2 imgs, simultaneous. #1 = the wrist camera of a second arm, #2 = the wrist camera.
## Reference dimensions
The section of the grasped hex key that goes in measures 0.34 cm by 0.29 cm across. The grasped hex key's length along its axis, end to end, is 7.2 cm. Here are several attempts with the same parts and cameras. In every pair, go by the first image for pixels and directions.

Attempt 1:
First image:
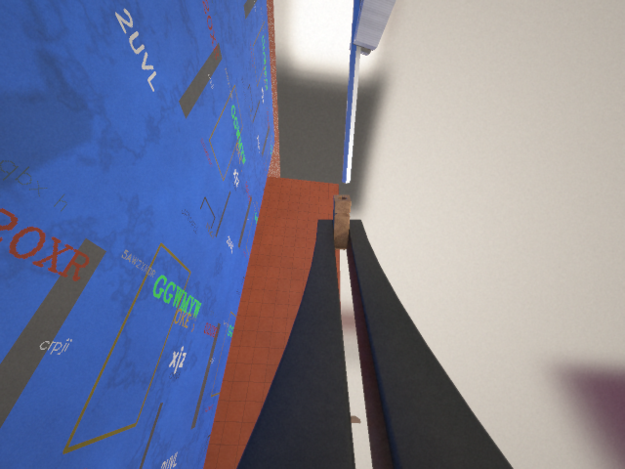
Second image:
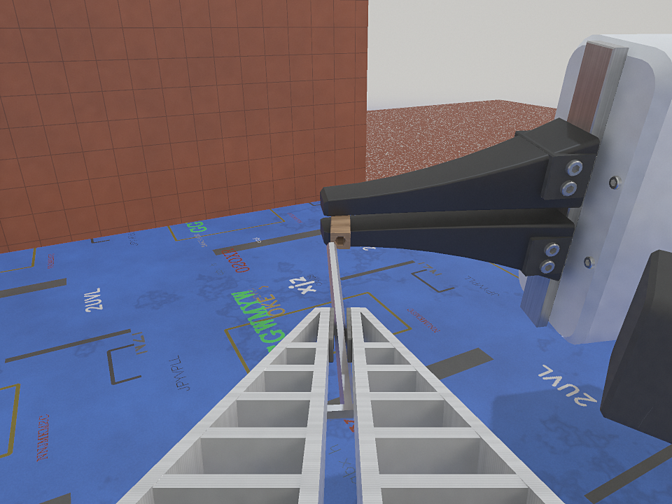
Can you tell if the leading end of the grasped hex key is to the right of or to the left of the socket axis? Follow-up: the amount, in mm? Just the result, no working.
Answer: right, 1.0 mm
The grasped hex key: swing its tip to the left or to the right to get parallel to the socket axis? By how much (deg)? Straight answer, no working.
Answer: 0 degrees
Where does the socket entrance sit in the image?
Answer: (342, 198)
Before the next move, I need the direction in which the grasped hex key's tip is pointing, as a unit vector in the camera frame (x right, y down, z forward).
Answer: [0.00, 0.81, 0.58]

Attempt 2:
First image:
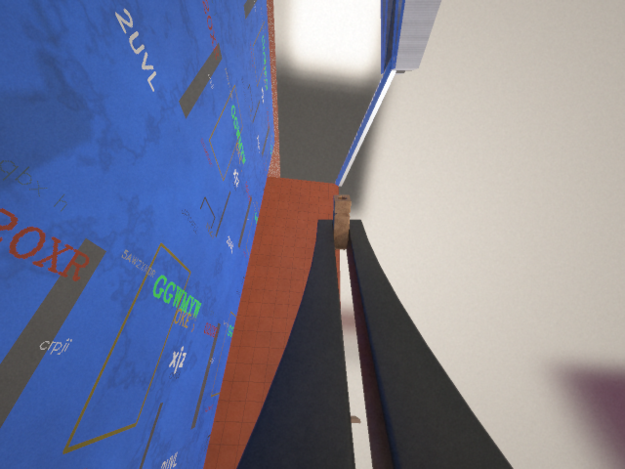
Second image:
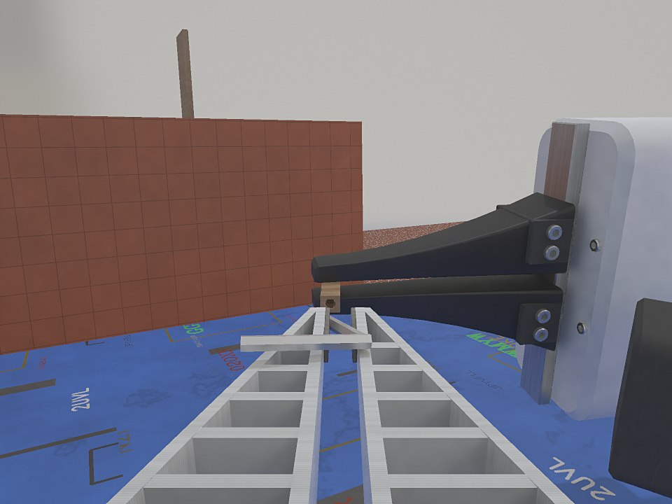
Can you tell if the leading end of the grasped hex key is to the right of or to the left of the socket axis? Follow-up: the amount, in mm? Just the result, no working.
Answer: left, 1.9 mm
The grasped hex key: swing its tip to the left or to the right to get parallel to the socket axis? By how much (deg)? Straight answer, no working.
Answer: right, 20 degrees
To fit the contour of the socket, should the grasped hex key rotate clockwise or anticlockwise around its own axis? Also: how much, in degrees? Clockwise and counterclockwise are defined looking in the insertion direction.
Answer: anticlockwise, 3 degrees
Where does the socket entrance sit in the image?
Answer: (342, 198)
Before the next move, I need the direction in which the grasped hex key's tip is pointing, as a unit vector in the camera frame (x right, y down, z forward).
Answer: [-0.32, 0.68, 0.66]

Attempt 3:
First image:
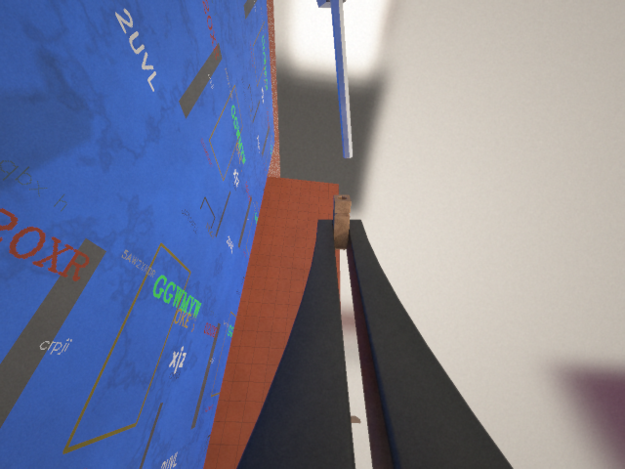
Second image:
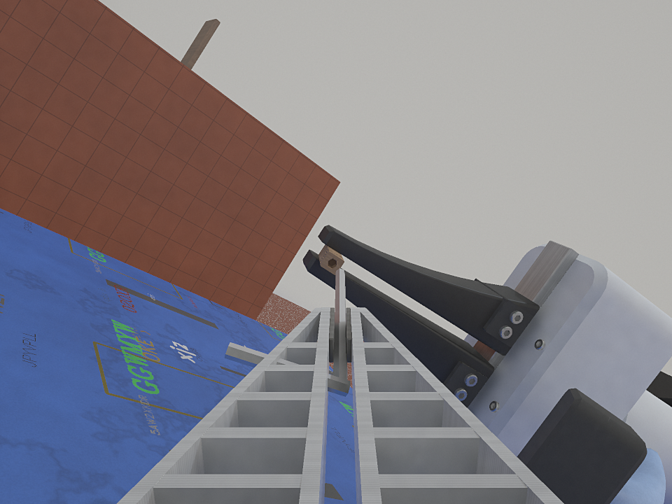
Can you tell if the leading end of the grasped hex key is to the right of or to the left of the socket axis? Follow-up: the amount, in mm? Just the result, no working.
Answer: right, 1.2 mm
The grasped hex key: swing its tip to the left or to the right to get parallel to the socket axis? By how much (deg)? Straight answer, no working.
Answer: left, 8 degrees
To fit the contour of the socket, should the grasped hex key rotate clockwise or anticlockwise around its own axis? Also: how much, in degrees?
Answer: clockwise, 14 degrees
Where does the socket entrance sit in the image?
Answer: (342, 198)
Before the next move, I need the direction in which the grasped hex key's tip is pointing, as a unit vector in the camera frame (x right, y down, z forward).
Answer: [0.15, 0.84, 0.52]

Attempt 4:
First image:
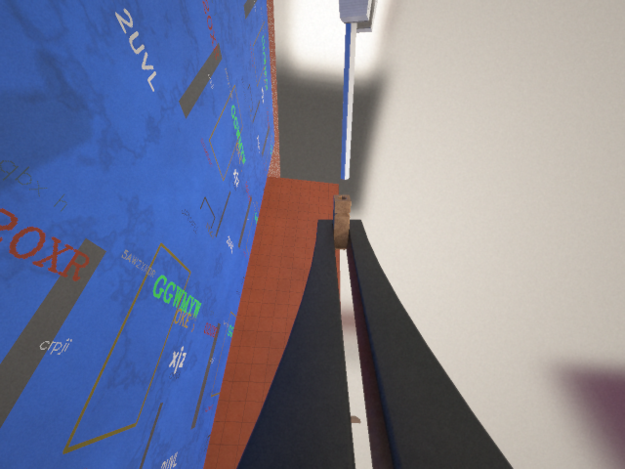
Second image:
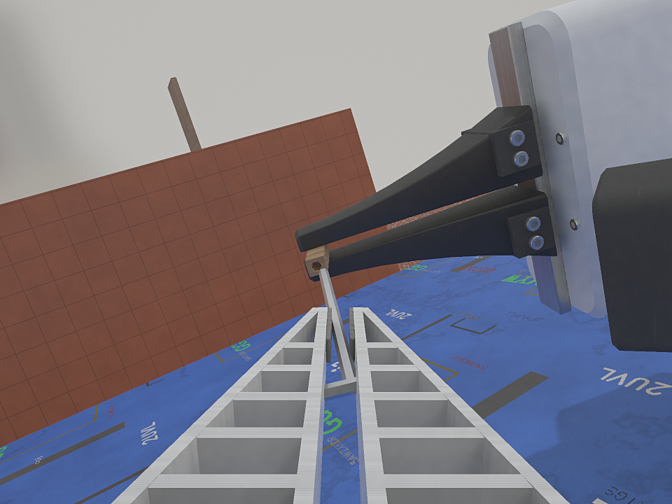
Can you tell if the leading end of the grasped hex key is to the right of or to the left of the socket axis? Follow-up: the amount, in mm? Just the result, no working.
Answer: right, 0.5 mm
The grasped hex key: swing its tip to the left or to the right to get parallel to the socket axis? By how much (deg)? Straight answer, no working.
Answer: left, 1 degree
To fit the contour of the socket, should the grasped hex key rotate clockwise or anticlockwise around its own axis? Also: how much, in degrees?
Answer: anticlockwise, 5 degrees
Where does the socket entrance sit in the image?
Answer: (342, 198)
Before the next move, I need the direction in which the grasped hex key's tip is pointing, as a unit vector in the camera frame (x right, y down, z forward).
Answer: [0.04, 0.79, 0.61]

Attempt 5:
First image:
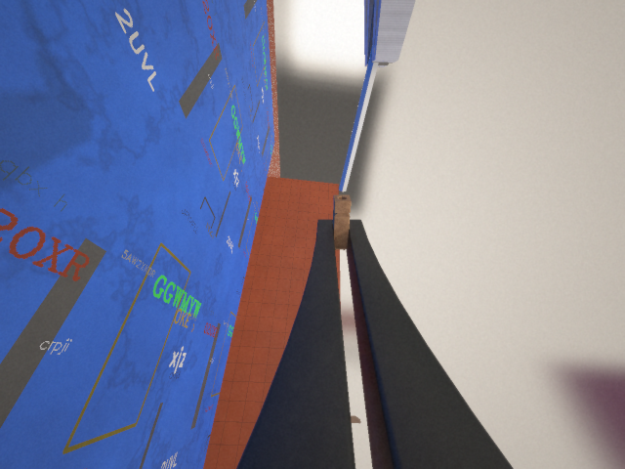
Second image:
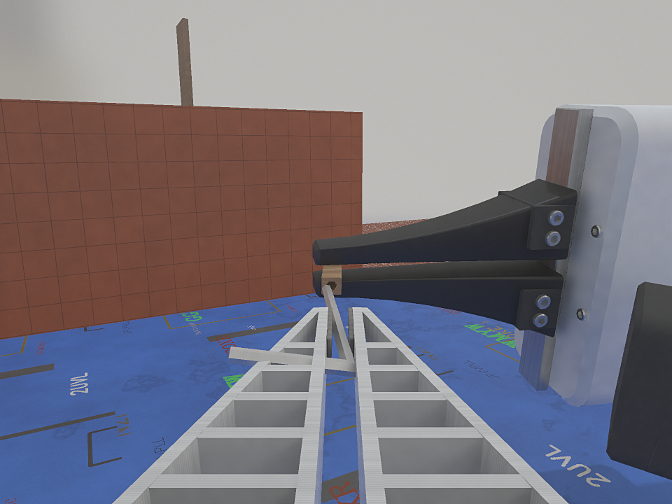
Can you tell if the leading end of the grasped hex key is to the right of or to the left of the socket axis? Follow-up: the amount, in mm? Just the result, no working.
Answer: left, 0.2 mm
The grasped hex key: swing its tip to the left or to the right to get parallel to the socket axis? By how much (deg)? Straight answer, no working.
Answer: right, 10 degrees
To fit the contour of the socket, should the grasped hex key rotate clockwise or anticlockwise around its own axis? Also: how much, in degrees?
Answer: anticlockwise, 9 degrees
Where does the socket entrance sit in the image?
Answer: (342, 198)
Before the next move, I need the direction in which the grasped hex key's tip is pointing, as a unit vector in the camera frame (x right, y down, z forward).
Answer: [-0.16, 0.79, 0.59]

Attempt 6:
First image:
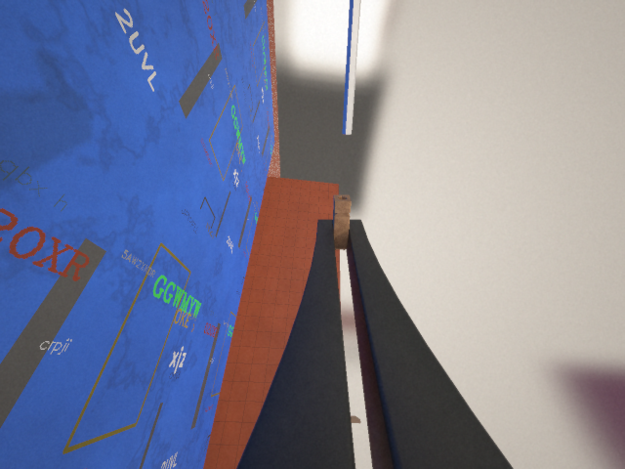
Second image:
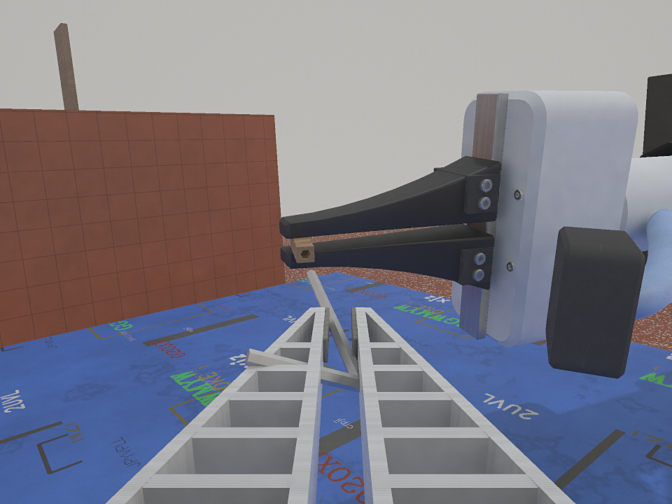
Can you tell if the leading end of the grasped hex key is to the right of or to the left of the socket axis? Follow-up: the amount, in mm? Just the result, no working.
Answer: right, 0.2 mm
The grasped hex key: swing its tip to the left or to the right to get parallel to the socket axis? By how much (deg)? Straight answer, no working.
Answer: 0 degrees
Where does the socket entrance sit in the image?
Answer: (342, 198)
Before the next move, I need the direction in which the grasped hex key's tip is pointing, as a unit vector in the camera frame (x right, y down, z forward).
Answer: [0.00, 0.85, 0.52]
